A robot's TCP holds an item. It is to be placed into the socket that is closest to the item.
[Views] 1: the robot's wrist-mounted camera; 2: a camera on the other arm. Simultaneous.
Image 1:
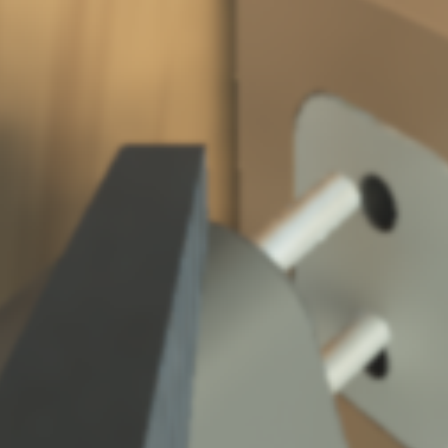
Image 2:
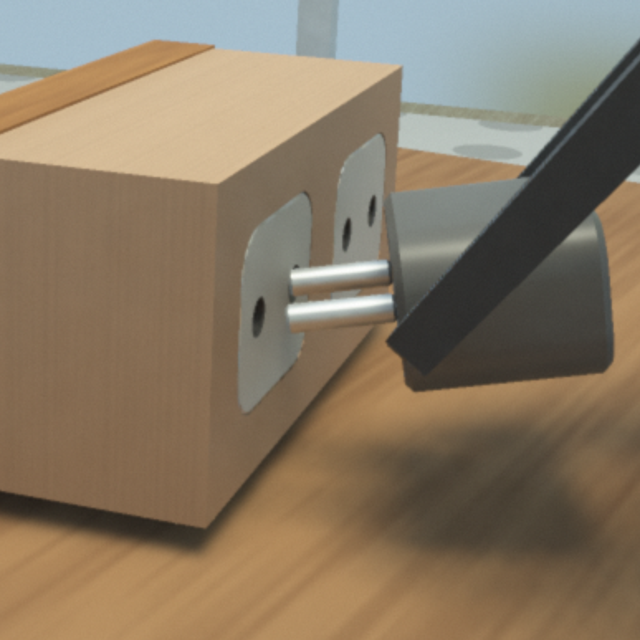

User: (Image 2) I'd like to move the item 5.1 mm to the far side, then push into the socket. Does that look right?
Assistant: No. Swing the item's rear end 14 deg toward the bottom of the picture and 12 deg to the near side, pivoting on its tip. Then make that move, and guide it straight in.
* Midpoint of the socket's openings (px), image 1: [374, 280]
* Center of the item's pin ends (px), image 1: [362, 258]
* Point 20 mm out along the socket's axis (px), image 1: [218, 344]
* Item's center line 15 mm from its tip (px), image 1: [263, 349]
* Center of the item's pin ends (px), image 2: [288, 300]
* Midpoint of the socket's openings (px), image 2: [277, 300]
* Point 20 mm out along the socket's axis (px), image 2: [400, 316]
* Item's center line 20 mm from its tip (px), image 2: [417, 286]
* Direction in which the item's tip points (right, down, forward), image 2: [-0.99, 0.11, 0.08]
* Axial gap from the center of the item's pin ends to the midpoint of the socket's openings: 3.2 mm
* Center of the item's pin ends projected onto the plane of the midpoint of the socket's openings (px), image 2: [268, 298]
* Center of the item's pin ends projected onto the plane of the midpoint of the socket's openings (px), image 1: [386, 249]

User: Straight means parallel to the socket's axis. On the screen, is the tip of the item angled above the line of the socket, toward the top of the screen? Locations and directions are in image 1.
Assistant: Yes

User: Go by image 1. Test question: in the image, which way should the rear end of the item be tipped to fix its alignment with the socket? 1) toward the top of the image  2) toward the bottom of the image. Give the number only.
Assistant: 1
